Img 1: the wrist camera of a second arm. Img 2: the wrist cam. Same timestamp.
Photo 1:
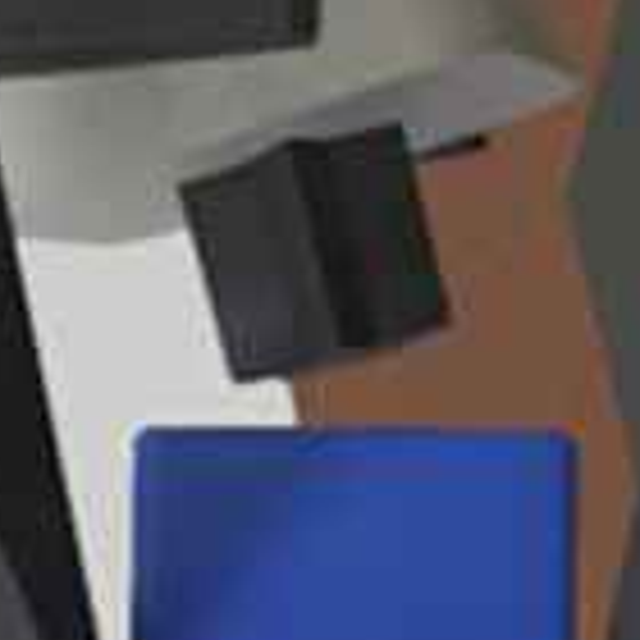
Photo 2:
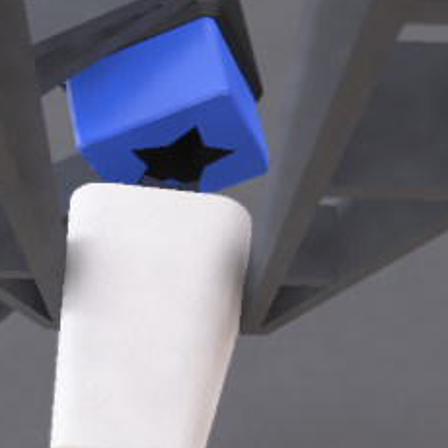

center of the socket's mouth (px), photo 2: (179, 161)
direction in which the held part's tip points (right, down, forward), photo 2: [0.14, -0.86, 0.50]
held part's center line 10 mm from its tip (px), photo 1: (289, 155)

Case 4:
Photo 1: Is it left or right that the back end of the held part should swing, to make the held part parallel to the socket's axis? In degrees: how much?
right, 16 degrees

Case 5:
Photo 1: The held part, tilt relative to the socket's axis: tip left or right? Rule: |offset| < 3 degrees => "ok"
right
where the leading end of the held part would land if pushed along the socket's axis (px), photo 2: (163, 163)
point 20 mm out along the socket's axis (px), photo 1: (359, 96)

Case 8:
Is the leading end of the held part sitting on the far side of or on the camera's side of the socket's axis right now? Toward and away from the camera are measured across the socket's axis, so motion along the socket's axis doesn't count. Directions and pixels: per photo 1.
camera's side

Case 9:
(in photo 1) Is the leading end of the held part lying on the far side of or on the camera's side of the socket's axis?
camera's side
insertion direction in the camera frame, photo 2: [-0.19, -0.92, 0.33]

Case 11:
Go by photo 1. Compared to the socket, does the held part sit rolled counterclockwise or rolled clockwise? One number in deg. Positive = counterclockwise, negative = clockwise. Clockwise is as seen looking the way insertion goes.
-21
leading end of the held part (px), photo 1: (343, 360)
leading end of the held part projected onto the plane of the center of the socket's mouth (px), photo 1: (341, 475)
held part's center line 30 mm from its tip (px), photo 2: (134, 409)

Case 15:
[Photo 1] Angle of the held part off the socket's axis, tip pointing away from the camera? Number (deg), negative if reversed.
14

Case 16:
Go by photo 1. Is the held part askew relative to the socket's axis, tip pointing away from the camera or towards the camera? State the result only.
away
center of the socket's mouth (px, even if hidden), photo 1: (354, 486)
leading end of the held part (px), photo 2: (171, 202)
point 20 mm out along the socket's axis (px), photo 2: (210, 301)

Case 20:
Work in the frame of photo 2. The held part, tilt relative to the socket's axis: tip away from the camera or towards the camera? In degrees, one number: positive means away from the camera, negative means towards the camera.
13

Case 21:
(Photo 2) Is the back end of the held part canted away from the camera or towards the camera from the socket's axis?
towards
